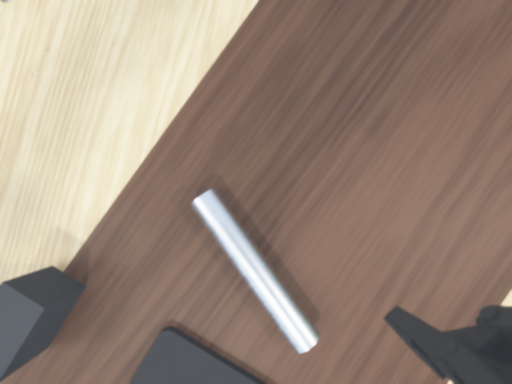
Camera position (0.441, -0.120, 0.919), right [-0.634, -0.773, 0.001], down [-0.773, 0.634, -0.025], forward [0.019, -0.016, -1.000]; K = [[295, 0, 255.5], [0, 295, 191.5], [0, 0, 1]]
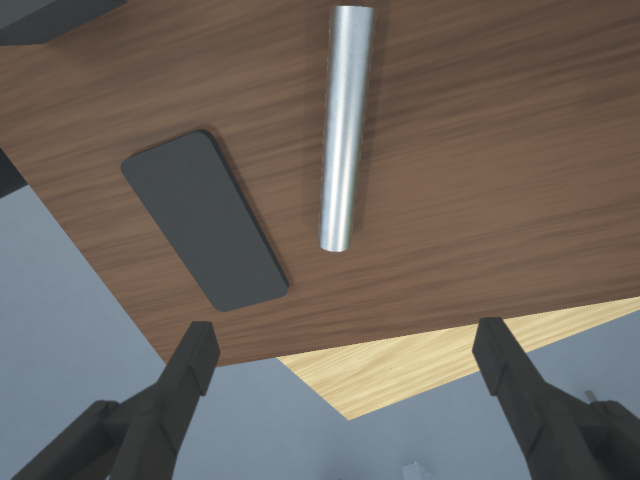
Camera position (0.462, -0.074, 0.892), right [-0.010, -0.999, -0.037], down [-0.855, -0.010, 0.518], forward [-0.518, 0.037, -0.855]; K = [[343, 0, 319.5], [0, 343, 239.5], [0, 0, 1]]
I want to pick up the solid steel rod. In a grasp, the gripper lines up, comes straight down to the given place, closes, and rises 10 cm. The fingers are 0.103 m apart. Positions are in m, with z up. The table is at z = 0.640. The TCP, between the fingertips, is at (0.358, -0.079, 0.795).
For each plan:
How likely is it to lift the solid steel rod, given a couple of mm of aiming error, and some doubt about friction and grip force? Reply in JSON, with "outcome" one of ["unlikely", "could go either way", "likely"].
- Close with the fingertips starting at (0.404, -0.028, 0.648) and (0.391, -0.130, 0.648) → {"outcome": "likely"}
